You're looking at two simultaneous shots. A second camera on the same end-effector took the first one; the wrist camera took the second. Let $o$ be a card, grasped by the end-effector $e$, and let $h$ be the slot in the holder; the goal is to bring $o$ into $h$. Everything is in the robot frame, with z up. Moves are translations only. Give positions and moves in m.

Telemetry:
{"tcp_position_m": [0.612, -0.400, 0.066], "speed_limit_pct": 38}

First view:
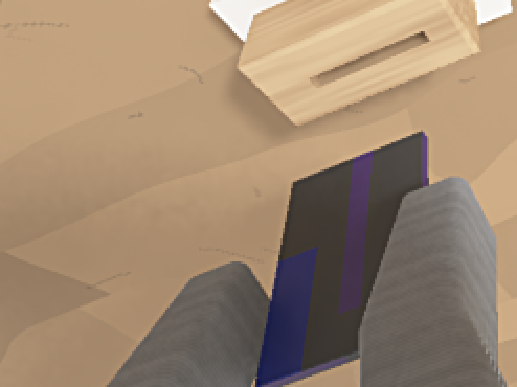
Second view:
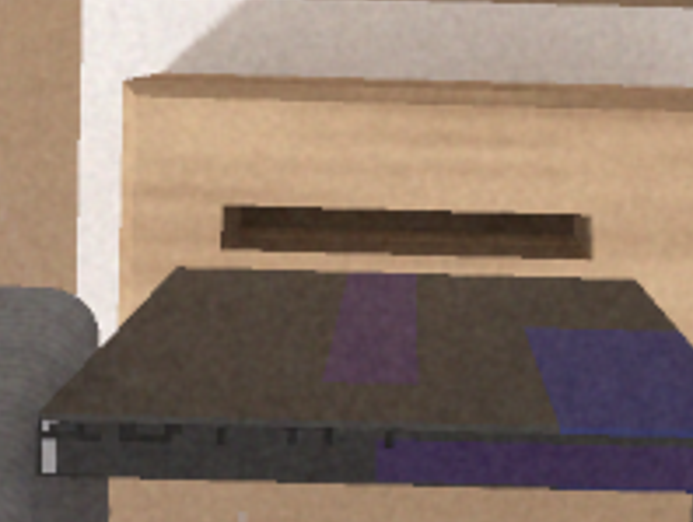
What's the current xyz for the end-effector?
[0.612, -0.400, 0.066]
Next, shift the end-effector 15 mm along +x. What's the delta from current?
[0.015, 0.000, 0.000]
